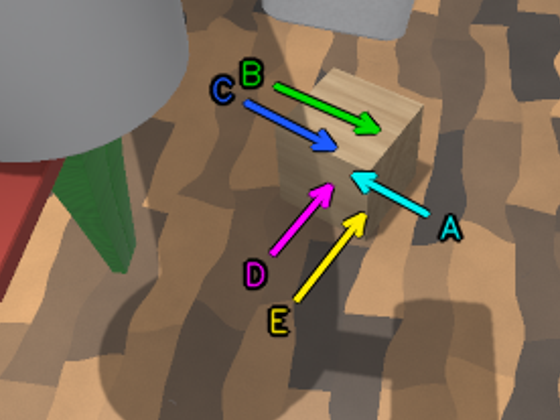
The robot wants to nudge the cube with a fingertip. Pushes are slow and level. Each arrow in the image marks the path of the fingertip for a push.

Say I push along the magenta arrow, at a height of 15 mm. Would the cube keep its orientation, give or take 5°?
Yes
